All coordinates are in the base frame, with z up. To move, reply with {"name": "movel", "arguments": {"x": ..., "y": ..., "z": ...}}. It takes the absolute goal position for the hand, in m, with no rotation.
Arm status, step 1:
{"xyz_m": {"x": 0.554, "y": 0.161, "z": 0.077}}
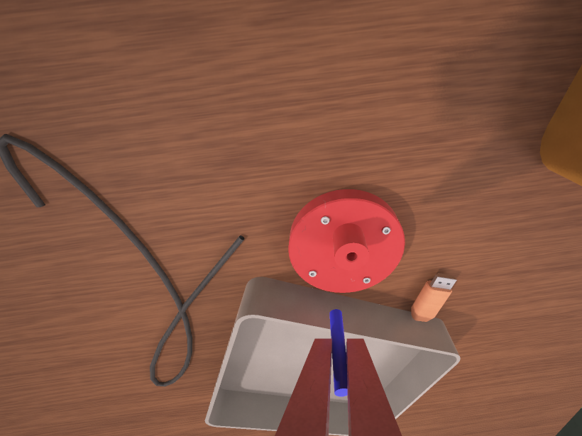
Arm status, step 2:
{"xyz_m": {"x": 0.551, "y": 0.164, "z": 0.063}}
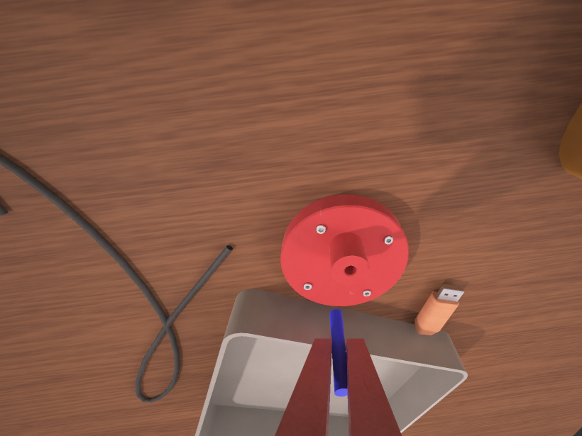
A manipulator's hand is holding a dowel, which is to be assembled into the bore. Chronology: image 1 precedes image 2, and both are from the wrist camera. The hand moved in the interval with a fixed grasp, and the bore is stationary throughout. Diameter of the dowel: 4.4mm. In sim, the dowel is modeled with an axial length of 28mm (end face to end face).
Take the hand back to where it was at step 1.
{"name": "movel", "arguments": {"x": 0.554, "y": 0.161, "z": 0.077}}
